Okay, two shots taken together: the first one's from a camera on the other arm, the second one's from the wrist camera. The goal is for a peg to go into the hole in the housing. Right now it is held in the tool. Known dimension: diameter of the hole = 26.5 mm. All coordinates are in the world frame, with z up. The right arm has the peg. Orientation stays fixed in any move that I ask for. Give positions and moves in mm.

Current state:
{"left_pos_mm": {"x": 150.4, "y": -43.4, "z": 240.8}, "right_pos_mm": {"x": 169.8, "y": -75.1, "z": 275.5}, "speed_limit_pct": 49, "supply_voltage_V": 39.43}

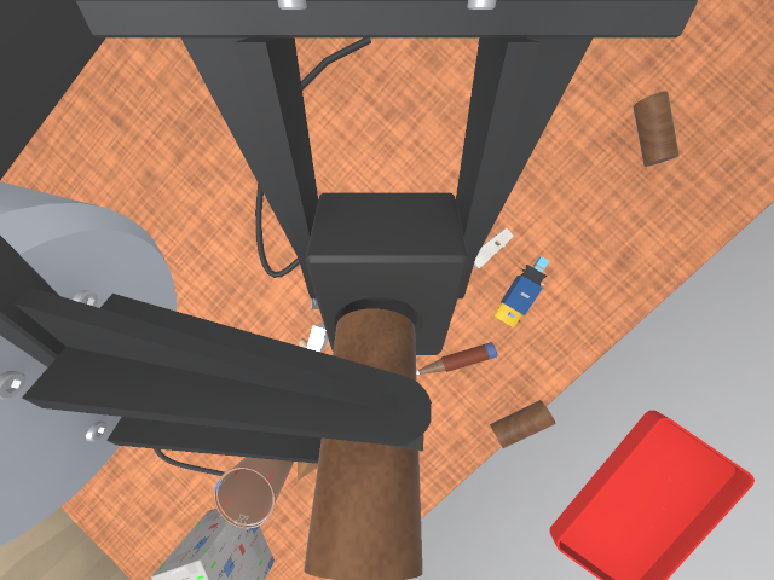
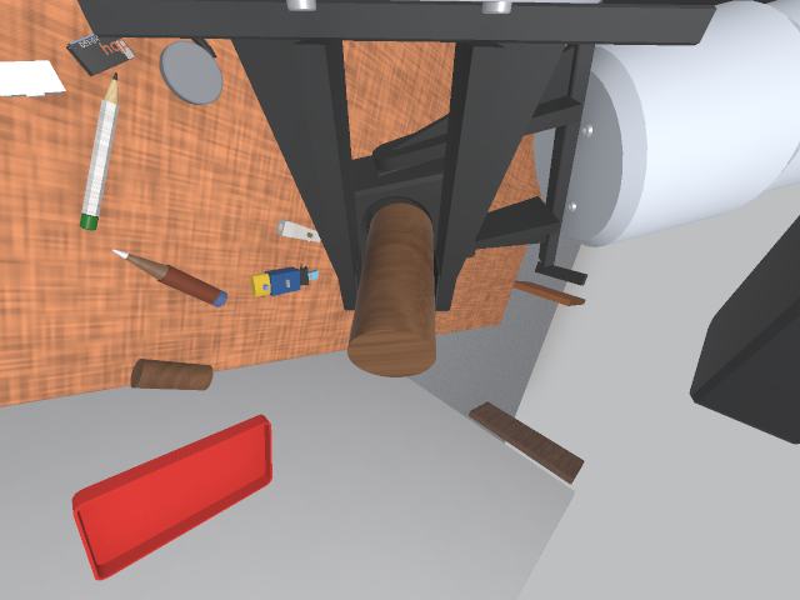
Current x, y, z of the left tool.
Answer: {"x": 150.4, "y": -43.4, "z": 240.8}

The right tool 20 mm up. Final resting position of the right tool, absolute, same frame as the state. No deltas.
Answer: {"x": 169.8, "y": -75.1, "z": 295.5}
